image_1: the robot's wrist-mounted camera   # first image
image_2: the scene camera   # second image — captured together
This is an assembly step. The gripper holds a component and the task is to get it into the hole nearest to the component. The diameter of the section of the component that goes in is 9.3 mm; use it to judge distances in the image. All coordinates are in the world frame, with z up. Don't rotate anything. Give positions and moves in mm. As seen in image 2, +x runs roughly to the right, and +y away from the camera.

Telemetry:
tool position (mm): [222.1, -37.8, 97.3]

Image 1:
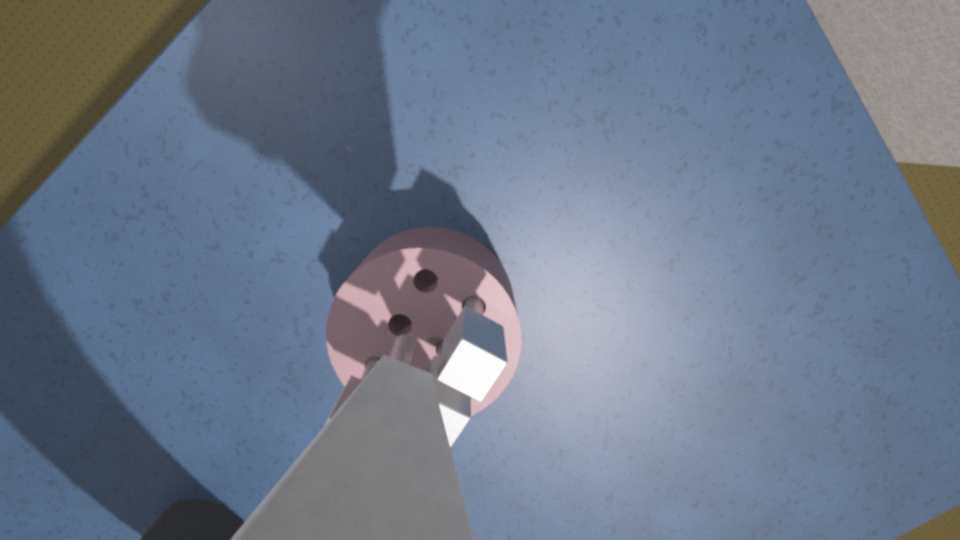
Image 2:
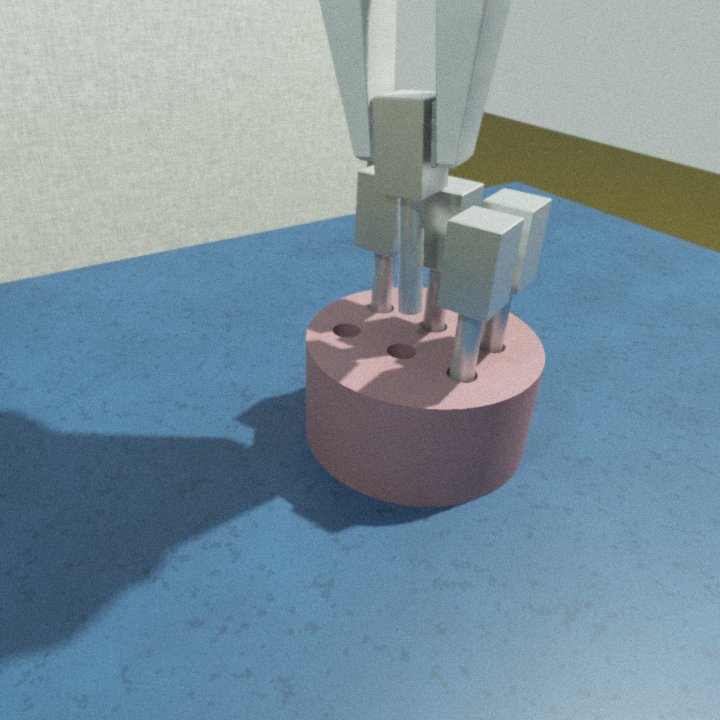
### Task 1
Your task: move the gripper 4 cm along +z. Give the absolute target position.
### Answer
[222.1, -37.8, 137.3]

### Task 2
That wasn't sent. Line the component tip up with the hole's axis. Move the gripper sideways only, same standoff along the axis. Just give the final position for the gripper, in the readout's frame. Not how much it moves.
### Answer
[219.5, -42.3, 97.3]
